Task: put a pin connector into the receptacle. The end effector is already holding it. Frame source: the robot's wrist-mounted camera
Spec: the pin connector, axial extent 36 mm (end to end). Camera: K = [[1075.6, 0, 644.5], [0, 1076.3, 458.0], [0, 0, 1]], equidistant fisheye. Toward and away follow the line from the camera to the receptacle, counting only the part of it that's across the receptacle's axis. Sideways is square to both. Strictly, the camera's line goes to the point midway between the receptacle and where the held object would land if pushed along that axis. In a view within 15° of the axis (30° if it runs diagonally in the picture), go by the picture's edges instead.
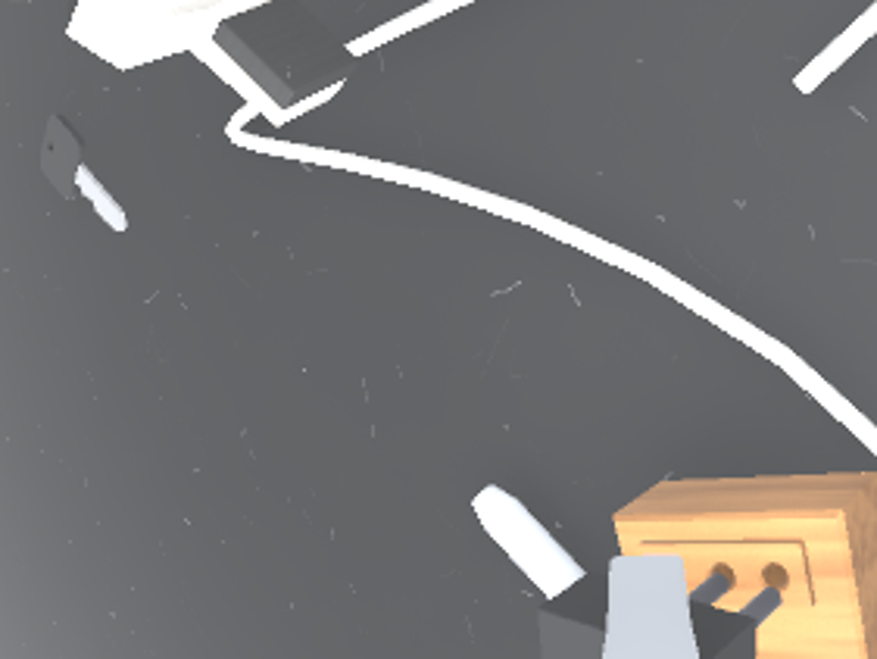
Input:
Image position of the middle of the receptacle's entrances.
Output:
x=720, y=576

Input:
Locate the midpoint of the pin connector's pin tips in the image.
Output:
x=719, y=583

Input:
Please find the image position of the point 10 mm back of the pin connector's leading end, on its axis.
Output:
x=693, y=604

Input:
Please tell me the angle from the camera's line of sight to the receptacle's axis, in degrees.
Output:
38°

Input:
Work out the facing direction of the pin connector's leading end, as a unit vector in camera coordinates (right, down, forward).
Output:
[0.56, -0.33, 0.76]

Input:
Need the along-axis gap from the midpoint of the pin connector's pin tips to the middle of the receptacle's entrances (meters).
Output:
0.0010 m

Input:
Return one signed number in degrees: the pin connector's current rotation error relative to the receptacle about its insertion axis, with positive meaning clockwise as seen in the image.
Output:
12

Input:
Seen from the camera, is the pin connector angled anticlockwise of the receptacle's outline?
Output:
No

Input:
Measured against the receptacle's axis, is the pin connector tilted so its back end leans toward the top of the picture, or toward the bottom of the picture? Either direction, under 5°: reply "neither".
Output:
neither

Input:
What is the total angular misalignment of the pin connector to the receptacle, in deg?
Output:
3°
